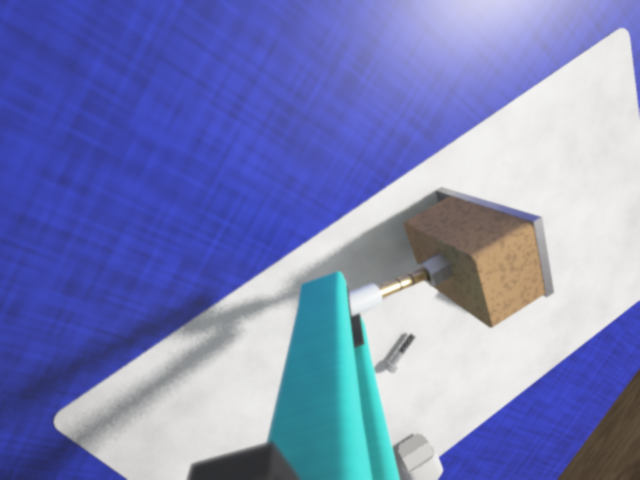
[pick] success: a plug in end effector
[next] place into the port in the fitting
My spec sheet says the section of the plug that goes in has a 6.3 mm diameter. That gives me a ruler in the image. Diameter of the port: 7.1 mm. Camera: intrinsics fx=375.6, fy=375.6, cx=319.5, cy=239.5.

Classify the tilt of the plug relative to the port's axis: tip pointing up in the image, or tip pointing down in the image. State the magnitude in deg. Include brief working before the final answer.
Tip at (424, 274)
30 mm back along its center line: (375, 294)
If it were straight, that would be at (373, 303)
The difference has a component of 7.5 px up in the image
At about 2.11 px/mm, that's 7.5 / 2.11 = 3.6 mm
Its back end leans asin(3.6 / 30) = 7° that way, so its tip points down in the image
Answer: 7° down
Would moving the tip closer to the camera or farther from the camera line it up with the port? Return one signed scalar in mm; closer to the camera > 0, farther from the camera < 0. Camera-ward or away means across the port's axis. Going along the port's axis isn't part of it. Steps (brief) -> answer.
Tip at (424, 274), port at (426, 275)
Gap along the axis ≈ 0.8 mm
Pushed straight in, it lands at (425, 273)
Its miss has a component of 0.4 px closer to the camera
Scale that way ≈ 0.66 px/mm
Offset = 0.4 / 0.66 = 0.6 mm
Answer: -0.6
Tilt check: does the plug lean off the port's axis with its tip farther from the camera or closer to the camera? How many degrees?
17° farther
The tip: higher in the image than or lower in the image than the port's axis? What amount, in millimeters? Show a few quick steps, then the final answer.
Tip at (424, 274), port at (426, 275)
Gap along the axis ≈ 0.8 mm
Pushed straight in, it lands at (425, 273)
Its miss has a component of 2.0 px up in the image
Scale that way ≈ 2.03 px/mm
Offset = 2.0 / 2.03 = 1.0 mm
Answer: 1.0 mm higher
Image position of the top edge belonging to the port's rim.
(422, 269)
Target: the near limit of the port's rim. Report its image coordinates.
(428, 273)
